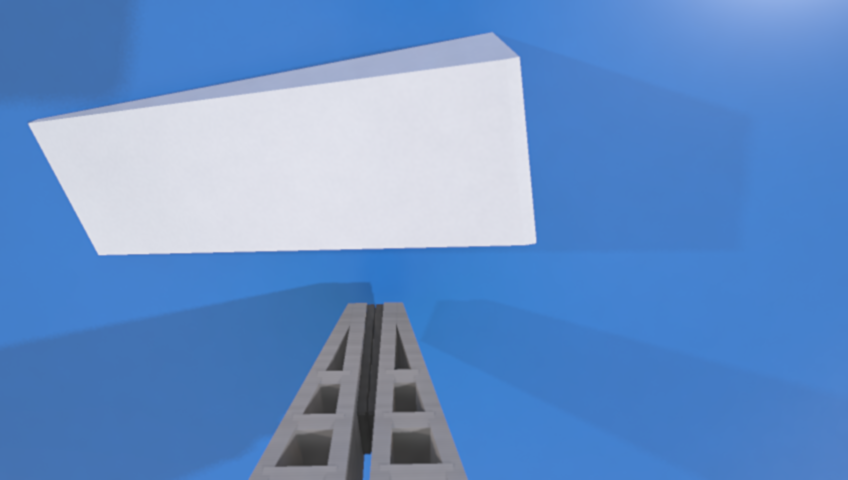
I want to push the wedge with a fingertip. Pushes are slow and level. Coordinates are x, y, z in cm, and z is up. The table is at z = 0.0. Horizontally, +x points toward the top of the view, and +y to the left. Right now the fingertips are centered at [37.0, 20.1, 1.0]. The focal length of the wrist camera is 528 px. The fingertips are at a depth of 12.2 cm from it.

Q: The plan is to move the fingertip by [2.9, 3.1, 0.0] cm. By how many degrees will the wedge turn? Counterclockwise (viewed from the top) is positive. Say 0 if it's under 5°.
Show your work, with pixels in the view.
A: The push goes from [377, 324] to [220, 211].
In the view, it goes mostly left.
The center of mass is at [333, 155].
The push's line passes below the center of mass.
Pushing left, below the center of mass, turns it clockwise.
Answer: -19
